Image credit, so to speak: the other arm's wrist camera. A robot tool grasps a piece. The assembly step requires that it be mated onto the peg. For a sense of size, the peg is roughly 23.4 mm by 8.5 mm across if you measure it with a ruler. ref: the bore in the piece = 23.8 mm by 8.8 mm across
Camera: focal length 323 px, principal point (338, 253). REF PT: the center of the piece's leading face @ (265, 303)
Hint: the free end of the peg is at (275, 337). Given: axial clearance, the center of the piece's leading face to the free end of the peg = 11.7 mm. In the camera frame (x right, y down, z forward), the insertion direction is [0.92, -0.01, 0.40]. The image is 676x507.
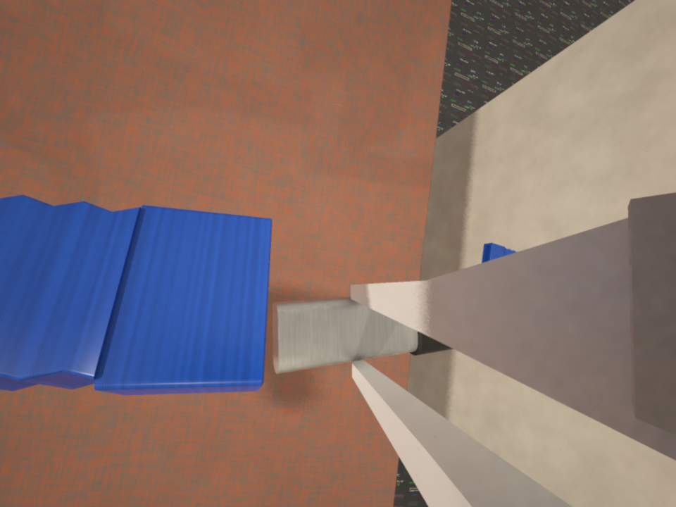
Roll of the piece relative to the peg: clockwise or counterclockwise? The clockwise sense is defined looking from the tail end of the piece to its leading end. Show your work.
Across its leading end, its midline runs from (260, 388) to (269, 235)
Matched to the peg, that would run from (259, 383) to (271, 225)
So it's rolled about 25° counterclockwise
Final answer: counterclockwise
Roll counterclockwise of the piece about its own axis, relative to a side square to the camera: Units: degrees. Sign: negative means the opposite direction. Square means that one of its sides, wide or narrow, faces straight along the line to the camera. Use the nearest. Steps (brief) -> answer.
Across its leading end, its midline runs from (260, 388) to (269, 235)
Square to the camera, that would run from (259, 386) to (271, 227)
So it's rolled about 17° counterclockwise
Final answer: +17
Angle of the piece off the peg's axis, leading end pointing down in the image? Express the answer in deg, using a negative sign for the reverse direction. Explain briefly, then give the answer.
Leading end at (265, 303)
30 mm back along its center line: (78, 296)
If it were straight, that would be at (65, 318)
The difference has a component of 23.6 px up in the image
At about 6.43 px/mm, that's 23.6 / 6.43 = 3.7 mm
Its tail end leans asin(3.7 / 30) = 7° that way, so its leading end points down in the image
Final answer: +7
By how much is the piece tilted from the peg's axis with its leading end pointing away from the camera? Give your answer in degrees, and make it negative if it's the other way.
-7
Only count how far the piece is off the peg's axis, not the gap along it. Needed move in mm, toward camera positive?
-48.3 mm
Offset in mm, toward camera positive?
48.3 mm
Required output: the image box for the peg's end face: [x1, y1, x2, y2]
[272, 302, 278, 373]
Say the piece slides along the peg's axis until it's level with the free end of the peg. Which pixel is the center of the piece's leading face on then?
(323, 299)
